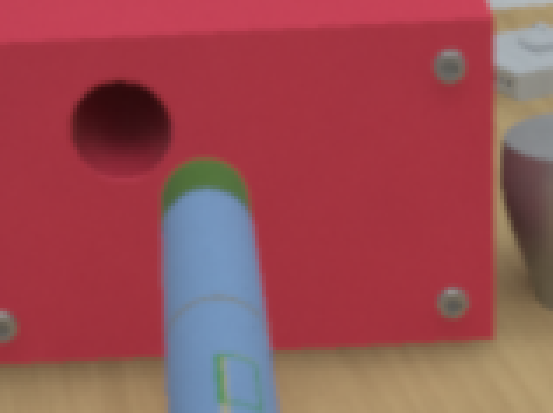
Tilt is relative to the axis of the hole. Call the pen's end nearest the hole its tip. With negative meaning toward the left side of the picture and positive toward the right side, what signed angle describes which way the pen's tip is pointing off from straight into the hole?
-3°

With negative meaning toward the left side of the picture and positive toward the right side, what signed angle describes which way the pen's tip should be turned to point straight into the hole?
+3°

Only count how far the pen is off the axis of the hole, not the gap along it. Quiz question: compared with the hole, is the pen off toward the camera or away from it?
Toward it

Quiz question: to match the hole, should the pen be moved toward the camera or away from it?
Away from it

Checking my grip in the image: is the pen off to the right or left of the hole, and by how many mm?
Right, 10 mm

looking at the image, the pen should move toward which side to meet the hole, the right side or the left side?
the left side
